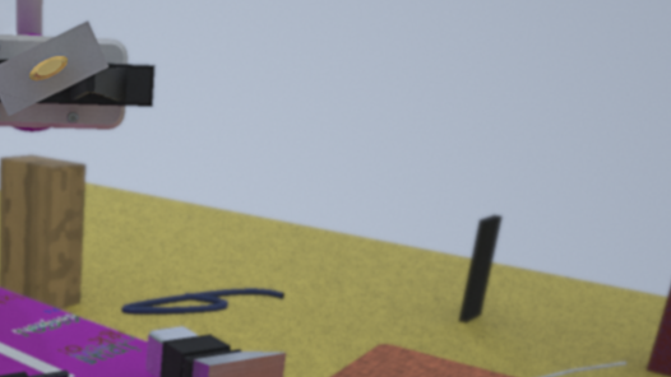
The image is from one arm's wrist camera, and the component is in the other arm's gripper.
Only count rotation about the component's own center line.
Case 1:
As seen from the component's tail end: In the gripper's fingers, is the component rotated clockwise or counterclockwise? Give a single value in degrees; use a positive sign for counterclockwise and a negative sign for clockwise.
-27

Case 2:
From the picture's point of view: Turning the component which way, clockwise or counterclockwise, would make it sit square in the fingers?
Clockwise

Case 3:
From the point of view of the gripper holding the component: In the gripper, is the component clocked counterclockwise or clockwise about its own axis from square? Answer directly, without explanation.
Clockwise
